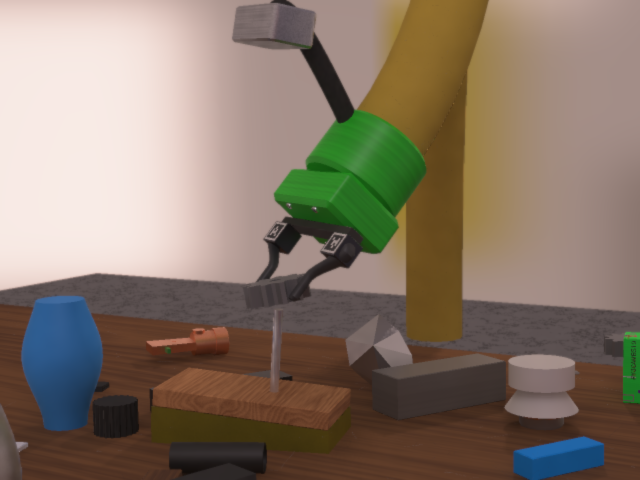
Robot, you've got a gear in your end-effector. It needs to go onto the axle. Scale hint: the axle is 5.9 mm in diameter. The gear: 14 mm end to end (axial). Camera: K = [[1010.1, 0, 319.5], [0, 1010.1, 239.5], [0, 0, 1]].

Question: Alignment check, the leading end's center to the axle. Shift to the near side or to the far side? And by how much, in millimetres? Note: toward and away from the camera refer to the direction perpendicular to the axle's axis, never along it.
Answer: Hard to tell from this view: somewhere between 8.0 mm to the near side and 6.0 mm to the far side. I'd look again from closer, or from another side.

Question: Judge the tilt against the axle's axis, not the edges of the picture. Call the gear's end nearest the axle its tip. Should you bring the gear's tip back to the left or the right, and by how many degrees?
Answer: The left, 13.9°

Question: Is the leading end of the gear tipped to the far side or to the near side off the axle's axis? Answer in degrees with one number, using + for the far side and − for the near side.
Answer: -3.6

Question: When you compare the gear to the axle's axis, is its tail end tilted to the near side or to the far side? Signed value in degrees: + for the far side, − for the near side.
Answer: 3.6
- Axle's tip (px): (278, 309)
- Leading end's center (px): (279, 301)
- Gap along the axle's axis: 5.5 mm
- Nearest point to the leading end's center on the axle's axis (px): (279, 301)
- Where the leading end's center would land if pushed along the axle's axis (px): (278, 309)
